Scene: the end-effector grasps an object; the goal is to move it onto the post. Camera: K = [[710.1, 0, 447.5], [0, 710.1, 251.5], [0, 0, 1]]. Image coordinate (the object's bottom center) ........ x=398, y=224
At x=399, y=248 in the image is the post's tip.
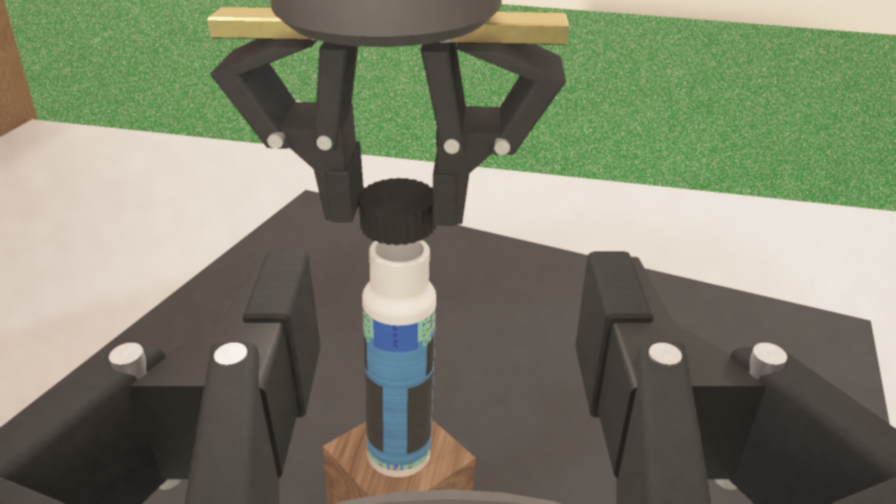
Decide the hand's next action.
Swing the object's top 2.3 degrees right, pivoting on its bottom. Shift the object 1.9 mm to the far side. Then slide it straight on.
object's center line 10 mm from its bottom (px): x=397, y=199
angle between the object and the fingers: 0.0 degrees
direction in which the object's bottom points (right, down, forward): [0.00, 0.83, 0.56]
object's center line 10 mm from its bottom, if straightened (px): x=398, y=198
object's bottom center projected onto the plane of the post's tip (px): x=398, y=251
